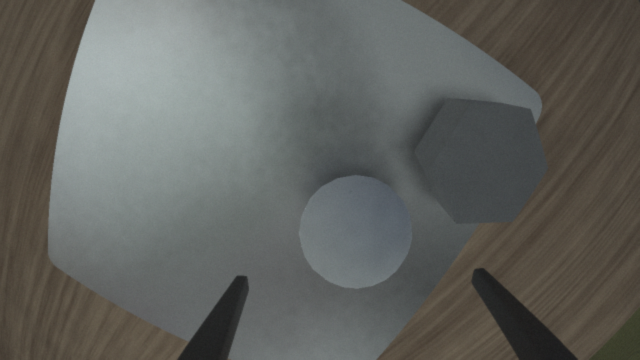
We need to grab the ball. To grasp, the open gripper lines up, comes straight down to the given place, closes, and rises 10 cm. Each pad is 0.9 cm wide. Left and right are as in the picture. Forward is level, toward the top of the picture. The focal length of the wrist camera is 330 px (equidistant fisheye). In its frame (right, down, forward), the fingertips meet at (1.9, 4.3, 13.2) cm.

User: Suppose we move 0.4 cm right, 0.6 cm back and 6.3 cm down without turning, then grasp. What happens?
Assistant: It's held firmly, and lifts cleanly.

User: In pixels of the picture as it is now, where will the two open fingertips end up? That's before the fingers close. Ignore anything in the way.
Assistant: (276, 229) and (437, 226)

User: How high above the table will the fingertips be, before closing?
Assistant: 2.6 cm
